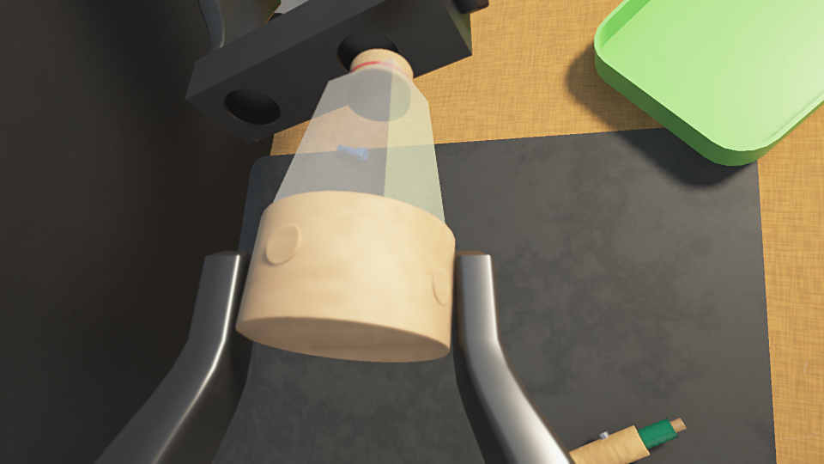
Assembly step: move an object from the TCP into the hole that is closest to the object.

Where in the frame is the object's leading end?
[382, 71]
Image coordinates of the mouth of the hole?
[368, 58]
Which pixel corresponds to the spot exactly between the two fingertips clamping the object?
[353, 261]
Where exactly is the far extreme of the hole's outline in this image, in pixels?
[367, 79]
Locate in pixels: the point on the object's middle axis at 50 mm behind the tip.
[355, 262]
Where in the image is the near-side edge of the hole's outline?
[369, 34]
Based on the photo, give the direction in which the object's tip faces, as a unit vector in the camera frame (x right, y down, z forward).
[0.08, -0.91, 0.41]
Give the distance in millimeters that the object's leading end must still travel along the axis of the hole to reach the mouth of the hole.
13.2 mm
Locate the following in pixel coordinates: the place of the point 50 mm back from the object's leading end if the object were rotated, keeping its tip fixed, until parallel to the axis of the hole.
[371, 259]
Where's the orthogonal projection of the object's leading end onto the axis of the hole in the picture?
[365, 95]
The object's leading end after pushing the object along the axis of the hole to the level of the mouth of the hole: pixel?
[384, 33]
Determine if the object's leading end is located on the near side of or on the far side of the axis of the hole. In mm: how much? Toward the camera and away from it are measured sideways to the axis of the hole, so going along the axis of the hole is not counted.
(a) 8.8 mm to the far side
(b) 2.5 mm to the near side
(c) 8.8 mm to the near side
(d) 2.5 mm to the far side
c
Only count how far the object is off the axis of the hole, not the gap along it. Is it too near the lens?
Yes
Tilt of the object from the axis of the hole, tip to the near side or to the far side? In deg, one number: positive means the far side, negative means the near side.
-3
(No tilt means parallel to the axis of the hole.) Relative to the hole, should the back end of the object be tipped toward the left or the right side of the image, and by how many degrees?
Toward the right side, 4 degrees
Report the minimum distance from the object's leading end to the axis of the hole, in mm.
9.5 mm
